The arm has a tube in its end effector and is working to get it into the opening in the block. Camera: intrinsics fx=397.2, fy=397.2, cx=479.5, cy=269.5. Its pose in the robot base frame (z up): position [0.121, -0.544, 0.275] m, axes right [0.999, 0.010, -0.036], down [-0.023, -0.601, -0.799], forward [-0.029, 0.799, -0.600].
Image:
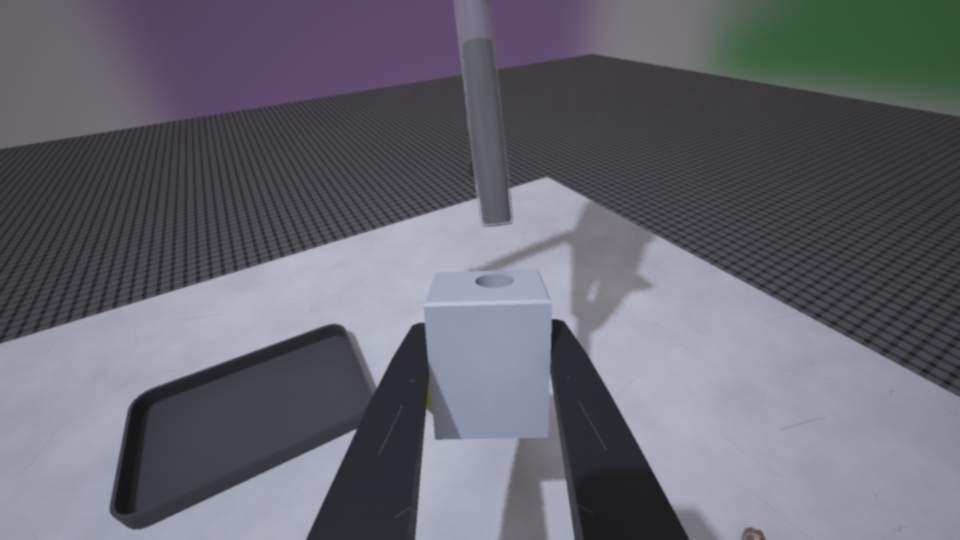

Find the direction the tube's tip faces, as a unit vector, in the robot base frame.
[0.09, -0.46, -0.88]

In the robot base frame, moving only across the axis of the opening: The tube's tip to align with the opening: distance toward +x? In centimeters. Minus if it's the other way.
-0.1

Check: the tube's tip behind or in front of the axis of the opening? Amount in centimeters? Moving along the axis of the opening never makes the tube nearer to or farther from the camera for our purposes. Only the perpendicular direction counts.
In front, 0.2 cm

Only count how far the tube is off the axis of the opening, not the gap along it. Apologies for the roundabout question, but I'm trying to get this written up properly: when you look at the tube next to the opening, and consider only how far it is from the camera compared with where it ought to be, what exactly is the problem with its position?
It's too close to the camera

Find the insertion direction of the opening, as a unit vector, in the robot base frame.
[0.00, -0.30, -0.95]

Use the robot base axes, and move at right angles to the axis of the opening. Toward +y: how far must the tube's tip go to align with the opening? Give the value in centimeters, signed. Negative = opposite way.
+0.2

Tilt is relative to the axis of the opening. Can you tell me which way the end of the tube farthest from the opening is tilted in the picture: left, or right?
Left

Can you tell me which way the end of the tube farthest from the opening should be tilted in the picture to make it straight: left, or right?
Right

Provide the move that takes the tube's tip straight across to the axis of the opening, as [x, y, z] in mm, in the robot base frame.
[-1.4, 1.7, -0.6]

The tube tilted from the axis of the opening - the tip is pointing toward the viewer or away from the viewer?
Toward

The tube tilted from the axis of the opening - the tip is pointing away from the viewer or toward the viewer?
Toward

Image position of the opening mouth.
x=494, y=280

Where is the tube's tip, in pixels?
x=497, y=225

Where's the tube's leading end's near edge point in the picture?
x=497, y=226

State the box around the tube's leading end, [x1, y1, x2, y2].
[482, 223, 512, 227]

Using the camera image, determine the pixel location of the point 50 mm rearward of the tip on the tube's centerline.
x=479, y=68

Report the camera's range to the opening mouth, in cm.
14.4 cm

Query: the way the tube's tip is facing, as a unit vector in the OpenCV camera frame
[0.12, 0.98, 0.16]

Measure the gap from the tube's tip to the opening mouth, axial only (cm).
2.1 cm

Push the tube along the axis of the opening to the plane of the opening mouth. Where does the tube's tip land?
x=498, y=282
